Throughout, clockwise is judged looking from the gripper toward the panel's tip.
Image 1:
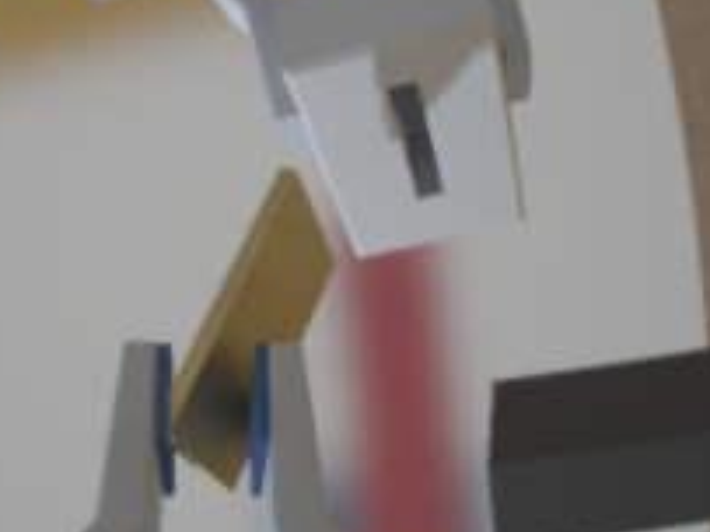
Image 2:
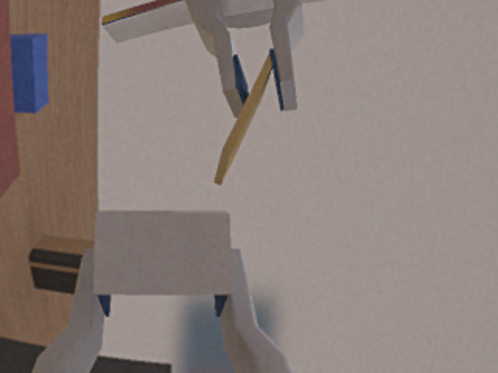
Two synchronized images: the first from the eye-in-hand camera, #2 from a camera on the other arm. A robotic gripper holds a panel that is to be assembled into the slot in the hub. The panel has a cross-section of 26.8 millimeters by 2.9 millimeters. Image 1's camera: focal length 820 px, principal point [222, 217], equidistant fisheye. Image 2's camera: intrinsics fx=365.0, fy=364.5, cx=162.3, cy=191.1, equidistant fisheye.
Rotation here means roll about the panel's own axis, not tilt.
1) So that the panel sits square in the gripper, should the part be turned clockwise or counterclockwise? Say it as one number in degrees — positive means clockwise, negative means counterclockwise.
21
